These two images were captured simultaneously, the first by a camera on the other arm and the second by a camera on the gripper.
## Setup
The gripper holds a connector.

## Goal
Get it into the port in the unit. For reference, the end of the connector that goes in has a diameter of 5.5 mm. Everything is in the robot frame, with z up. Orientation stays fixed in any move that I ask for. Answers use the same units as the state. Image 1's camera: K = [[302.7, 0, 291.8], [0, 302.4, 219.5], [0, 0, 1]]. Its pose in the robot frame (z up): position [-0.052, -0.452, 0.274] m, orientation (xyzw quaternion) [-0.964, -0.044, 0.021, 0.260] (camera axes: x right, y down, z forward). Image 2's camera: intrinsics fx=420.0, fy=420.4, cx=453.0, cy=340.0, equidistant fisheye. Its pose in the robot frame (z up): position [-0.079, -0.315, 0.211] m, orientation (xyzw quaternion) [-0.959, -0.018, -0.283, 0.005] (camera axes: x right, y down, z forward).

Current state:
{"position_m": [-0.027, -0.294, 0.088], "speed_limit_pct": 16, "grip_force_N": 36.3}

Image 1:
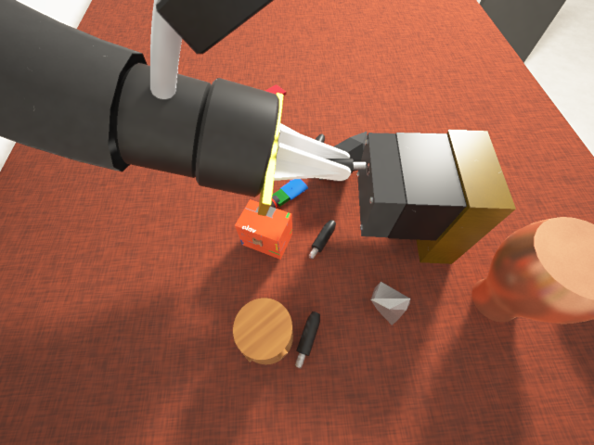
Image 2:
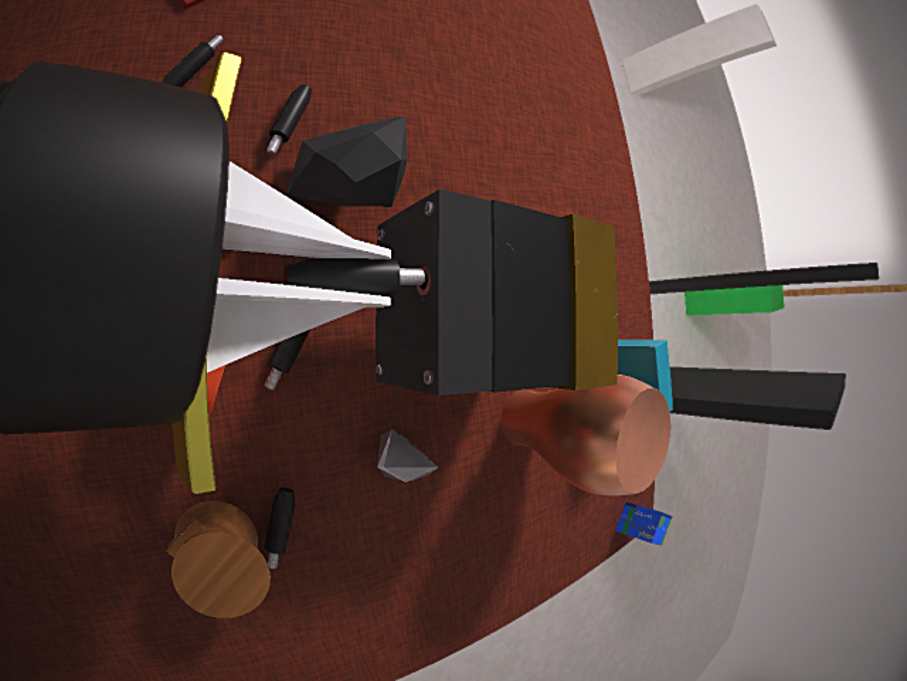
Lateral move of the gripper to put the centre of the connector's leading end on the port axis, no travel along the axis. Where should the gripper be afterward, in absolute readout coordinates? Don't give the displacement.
[-0.027, -0.295, 0.085]
